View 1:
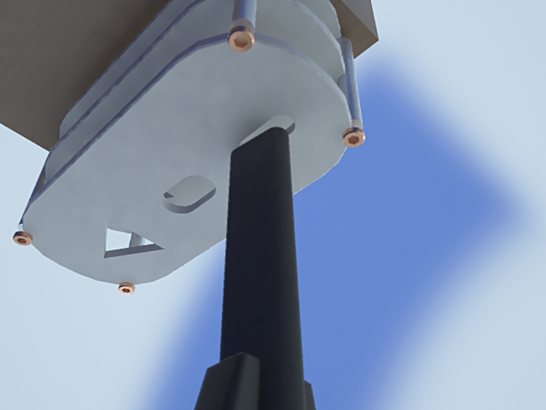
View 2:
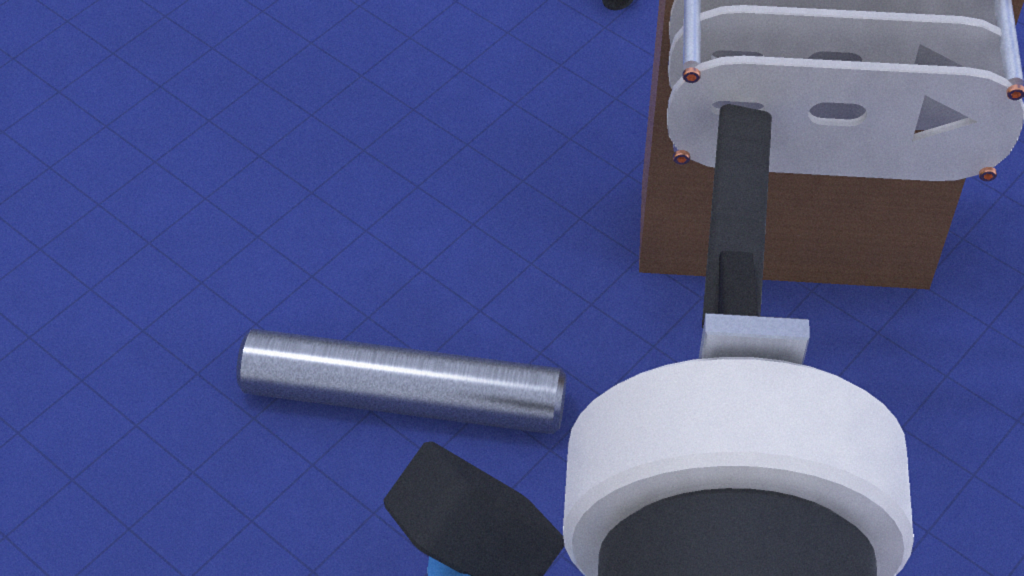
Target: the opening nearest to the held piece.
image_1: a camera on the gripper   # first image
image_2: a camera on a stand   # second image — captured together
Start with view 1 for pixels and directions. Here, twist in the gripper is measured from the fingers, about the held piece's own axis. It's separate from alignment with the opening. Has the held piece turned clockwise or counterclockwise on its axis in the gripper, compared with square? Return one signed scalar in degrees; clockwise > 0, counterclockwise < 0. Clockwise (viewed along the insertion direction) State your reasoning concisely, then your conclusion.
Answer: Across its tip, its midline runs from [233, 161] to [286, 130]
Square in the fingers, that would run from [236, 164] to [282, 127]
So it's rolled about 9° clockwise
So: 9

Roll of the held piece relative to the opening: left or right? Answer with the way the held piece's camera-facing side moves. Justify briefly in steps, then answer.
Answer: Across its tip, its midline runs from [233, 161] to [286, 130]
Matched to the opening, that would run from [236, 164] to [282, 127]
So it's rolled about 9° right
So: right

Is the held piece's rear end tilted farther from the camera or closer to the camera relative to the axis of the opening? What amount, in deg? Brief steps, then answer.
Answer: If it were straight, the held piece would be seen about 42° from end-on
It's seen about 39° from end-on
Its rear end leans 42 - 39 = 3° closer to the camera, so its tip points farther from the camera
So: 3° closer

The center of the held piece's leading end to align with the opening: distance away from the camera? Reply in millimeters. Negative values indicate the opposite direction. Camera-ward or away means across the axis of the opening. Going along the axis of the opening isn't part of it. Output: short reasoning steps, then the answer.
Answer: View 1: tip at [259, 146], opening at [266, 136]
View 2: tip at [745, 114], opening at [738, 109]
Let g be the gap along the axis, d the offset away from view 1's camera, and s the offset to the right in view 1
s ≈ -1.6 mm
In view 1 it looks 2.3 mm out along the axis: 0.66 g + 0.75 d + 0.01 s = 2.3
In view 2 it looks 1.5 mm out along the axis: 0.73 g - 0.41 d - 0.55 s = 1.5
Solving: g = 1.7 mm, d = 1.6 mm
So: -1.6
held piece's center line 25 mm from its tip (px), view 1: [259, 227]
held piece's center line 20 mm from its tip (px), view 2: [742, 166]
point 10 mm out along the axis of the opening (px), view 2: [738, 134]
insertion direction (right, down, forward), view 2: [0.08, -0.80, 0.60]
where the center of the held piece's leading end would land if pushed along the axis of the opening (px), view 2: [745, 109]
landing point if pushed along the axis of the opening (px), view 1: [259, 141]

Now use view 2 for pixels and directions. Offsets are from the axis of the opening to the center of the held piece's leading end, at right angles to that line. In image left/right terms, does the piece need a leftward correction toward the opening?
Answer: Yes

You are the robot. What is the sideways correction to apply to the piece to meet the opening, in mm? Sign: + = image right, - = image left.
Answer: -2.2 mm
